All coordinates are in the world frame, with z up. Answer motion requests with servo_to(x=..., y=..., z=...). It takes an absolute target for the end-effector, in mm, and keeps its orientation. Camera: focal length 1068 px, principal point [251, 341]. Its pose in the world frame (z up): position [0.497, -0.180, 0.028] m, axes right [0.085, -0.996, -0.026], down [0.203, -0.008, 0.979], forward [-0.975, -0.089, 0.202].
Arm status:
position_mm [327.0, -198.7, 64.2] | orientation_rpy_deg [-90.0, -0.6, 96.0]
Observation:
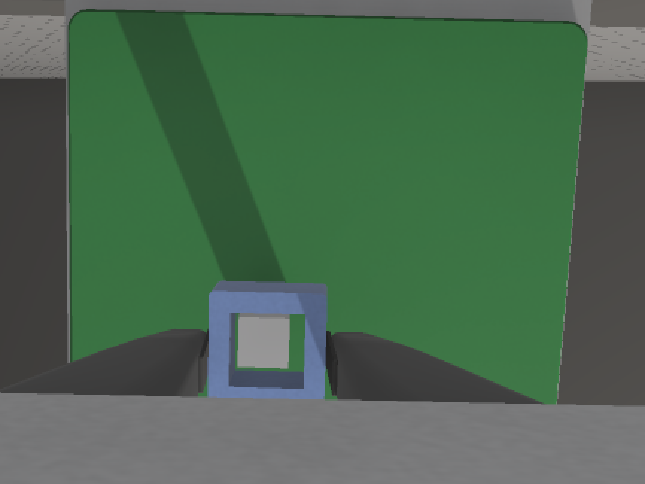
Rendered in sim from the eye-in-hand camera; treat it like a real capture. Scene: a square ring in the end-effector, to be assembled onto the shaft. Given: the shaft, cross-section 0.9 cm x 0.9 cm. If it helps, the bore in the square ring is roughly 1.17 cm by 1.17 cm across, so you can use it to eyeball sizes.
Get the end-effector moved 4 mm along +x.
servo_to(x=331.0, y=-198.7, z=64.2)
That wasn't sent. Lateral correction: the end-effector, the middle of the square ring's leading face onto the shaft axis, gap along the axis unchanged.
servo_to(x=326.9, y=-197.5, z=67.7)
